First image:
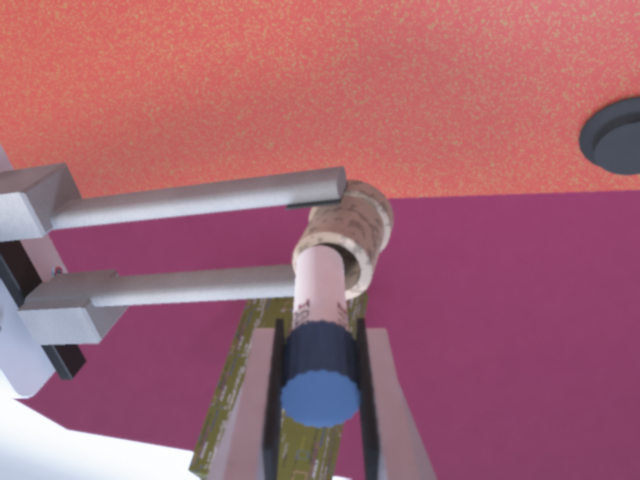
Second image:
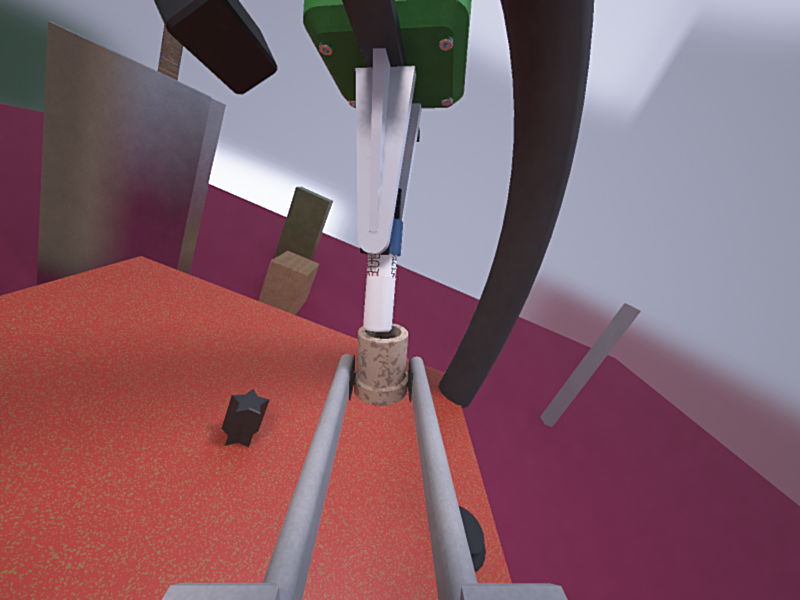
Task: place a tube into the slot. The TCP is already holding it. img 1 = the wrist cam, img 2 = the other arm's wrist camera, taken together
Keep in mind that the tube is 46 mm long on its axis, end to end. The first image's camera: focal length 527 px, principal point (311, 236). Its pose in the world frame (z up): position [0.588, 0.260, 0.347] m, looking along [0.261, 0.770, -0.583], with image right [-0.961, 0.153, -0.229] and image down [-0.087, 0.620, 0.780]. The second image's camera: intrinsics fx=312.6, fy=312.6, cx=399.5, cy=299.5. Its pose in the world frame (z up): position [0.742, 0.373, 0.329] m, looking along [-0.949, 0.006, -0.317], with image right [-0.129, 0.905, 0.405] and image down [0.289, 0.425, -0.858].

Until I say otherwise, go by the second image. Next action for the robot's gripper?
Tilt the tube's back end 15° to the near side, pivoting on its tip. Shift the tube 0.3 cm right and 0.2 cm to the far side. Then slide it straight in.
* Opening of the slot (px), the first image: (331, 268)
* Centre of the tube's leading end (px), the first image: (319, 263)
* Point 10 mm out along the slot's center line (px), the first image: (321, 290)
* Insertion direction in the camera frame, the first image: [0.27, -0.51, 0.82]
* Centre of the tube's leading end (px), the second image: (377, 329)
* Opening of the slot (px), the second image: (383, 331)
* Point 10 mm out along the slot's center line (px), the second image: (384, 309)
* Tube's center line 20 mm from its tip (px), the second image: (380, 282)
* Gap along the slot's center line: 0.2 cm
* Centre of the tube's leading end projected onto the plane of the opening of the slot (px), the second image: (377, 333)
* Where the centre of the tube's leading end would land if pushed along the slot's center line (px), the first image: (321, 260)
